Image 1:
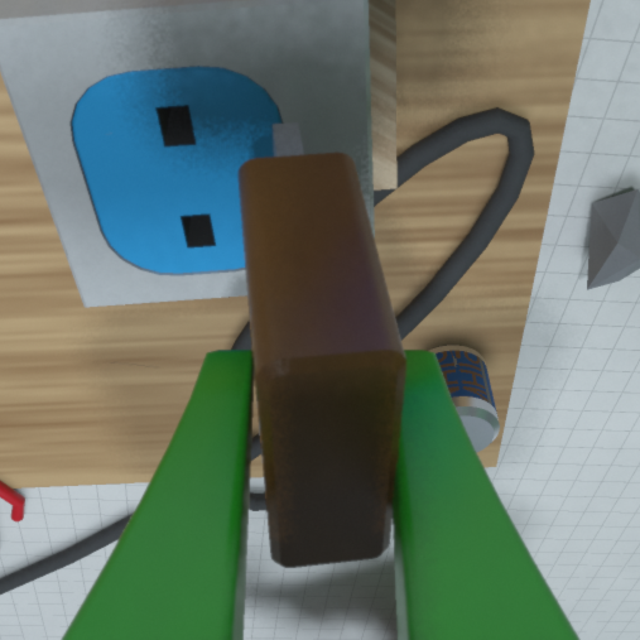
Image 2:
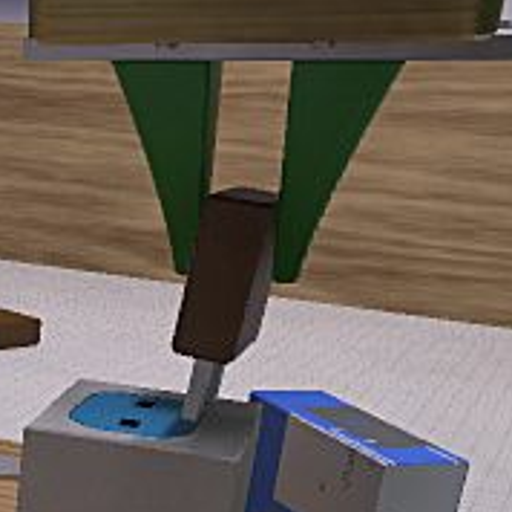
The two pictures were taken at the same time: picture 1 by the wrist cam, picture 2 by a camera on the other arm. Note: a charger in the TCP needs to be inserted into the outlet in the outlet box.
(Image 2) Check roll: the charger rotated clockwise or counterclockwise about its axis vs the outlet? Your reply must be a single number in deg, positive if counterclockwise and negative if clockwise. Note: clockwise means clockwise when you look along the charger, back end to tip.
-4
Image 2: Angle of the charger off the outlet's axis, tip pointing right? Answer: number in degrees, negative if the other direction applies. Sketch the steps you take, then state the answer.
Tip at x=198, y=410
50 mm back along its center line: x=245, y=223
If it were straight, that would be at x=228, y=221
The difference has a component of 17.7 px right
At about 4.03 px/mm, that's 17.7 / 4.03 = 4.4 mm
Its back end leans asin(4.4 / 50) = 5° that way, so its tip points left
So: -5
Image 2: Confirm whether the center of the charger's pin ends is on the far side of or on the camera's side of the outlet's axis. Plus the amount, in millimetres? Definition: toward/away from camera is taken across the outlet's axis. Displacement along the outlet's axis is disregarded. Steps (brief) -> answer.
Image 2: tip at x=198, y=410, outlet at x=137, y=413
Image 1: tip at x=287, y=195, outlet at x=187, y=181
Let g be the gap along the axis, d the offset away from image 2's camera, and s the offset to the right in image 2
s ≈ 16.3 mm
In image 2 it looks 2.6 mm out along the axis: 0.97 g + 0.26 d - 0.01 s = 2.6
In image 1 it looks 0.1 mm out along the axis: 0.61 g - 0.73 d - 0.3 s = 0.1
Solving: g = 3.8 mm, d = -3.6 mm
So: camera's side, 3.6 mm
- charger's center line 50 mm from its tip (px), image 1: x=325, y=432
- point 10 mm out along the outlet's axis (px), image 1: x=183, y=219
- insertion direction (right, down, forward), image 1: [-0.04, -0.70, 0.71]
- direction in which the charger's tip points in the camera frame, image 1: [-0.12, -0.68, 0.72]
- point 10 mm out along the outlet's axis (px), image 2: x=142, y=378
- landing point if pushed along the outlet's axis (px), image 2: x=196, y=423
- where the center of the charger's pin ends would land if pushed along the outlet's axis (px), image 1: x=287, y=181
